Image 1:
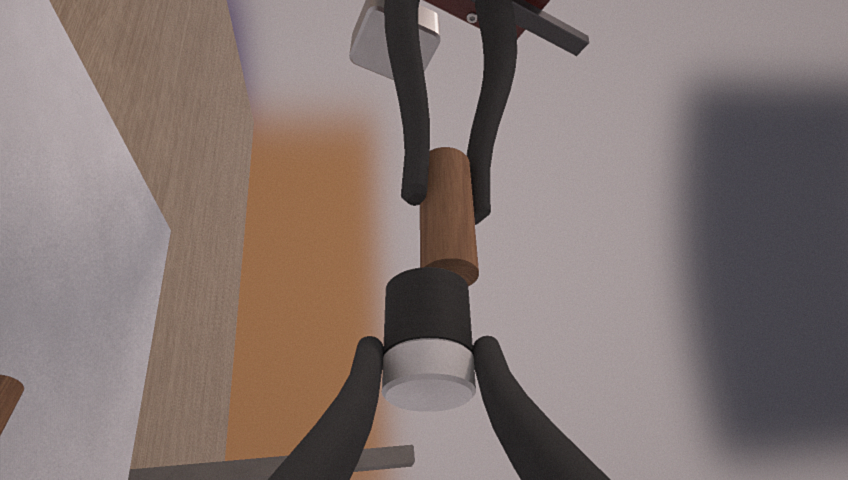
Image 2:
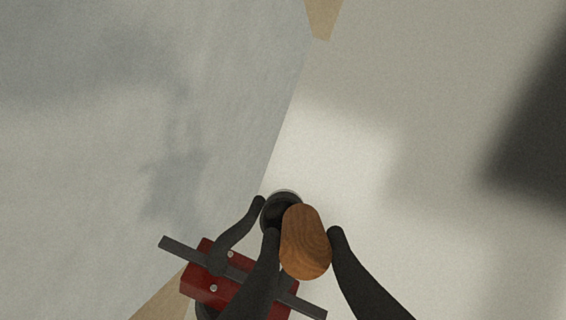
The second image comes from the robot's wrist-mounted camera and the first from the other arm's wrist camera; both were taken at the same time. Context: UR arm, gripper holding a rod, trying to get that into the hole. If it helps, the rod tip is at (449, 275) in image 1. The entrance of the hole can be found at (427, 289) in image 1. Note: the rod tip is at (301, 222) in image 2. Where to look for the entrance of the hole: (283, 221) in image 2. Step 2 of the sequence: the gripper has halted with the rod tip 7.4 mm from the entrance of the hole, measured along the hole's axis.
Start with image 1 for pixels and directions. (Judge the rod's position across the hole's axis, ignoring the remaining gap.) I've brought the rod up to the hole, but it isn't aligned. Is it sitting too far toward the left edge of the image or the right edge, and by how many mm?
The right edge, 6 mm
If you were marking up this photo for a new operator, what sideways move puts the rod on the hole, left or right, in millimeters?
Left, 6 mm
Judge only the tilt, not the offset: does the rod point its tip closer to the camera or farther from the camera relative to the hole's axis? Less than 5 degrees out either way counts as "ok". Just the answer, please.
ok
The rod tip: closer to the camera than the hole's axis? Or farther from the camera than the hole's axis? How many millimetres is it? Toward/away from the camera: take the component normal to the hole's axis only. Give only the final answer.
5 mm farther
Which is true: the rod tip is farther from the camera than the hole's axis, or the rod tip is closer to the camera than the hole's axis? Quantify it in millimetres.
5 mm farther
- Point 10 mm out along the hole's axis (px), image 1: (426, 257)
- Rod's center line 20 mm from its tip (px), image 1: (446, 218)
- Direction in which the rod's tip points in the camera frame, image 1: [0.01, 0.80, -0.61]
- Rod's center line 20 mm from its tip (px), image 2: (303, 235)
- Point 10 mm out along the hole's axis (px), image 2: (282, 227)
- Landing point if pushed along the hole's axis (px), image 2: (300, 218)
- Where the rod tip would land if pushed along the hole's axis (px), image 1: (450, 298)
